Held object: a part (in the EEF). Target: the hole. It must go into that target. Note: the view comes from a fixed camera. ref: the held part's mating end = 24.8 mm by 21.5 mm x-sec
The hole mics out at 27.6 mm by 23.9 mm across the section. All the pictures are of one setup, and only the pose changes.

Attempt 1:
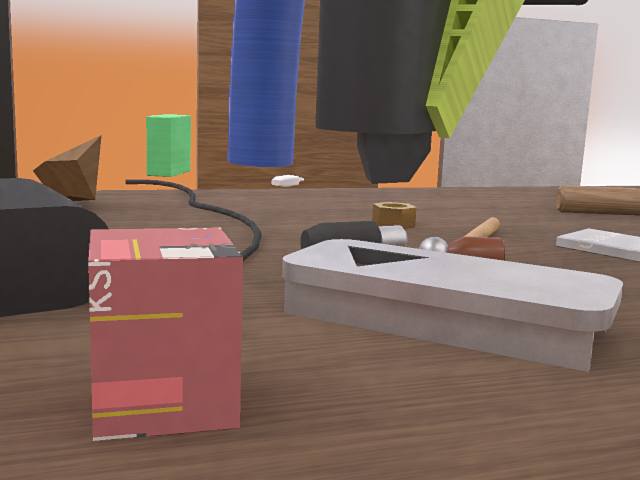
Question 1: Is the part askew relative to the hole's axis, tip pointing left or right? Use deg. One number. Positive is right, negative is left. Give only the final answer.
0

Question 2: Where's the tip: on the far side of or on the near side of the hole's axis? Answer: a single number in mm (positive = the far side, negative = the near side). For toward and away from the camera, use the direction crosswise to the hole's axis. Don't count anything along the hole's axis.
0.0

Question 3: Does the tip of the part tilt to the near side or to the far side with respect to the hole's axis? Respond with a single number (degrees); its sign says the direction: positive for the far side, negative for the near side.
0

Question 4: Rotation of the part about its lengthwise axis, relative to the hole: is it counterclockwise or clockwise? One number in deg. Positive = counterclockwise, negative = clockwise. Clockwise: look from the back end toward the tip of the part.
0

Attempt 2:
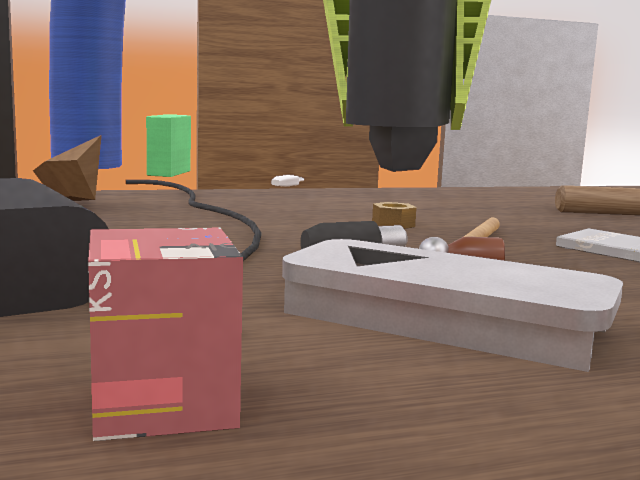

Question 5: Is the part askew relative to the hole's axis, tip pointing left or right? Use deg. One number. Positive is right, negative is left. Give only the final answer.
1

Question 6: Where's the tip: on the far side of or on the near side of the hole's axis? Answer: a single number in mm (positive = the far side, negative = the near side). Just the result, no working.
34.6

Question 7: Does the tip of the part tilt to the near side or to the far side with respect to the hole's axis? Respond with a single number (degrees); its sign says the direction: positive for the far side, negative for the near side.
0

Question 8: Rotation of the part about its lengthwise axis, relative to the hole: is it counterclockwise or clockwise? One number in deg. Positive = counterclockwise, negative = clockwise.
10

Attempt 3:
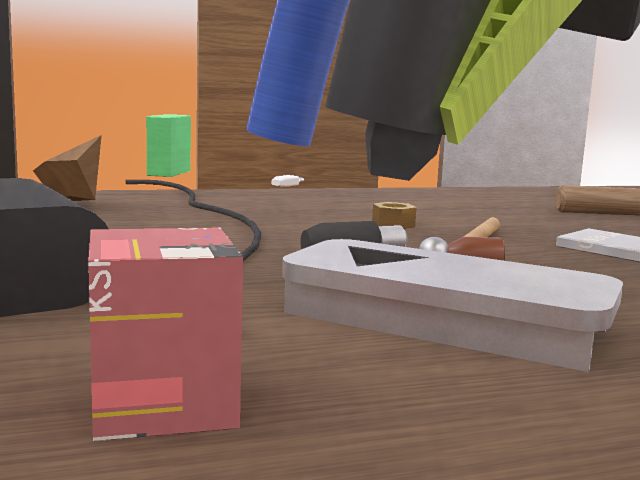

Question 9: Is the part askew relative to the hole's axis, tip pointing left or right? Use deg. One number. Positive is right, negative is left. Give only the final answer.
-11

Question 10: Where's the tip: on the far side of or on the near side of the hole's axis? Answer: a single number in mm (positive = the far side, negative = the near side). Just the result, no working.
-3.6

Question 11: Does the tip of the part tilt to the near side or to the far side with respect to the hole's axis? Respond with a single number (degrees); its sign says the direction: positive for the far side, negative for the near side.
0

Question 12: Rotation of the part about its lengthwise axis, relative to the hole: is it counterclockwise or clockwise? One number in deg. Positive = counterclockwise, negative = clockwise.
-3
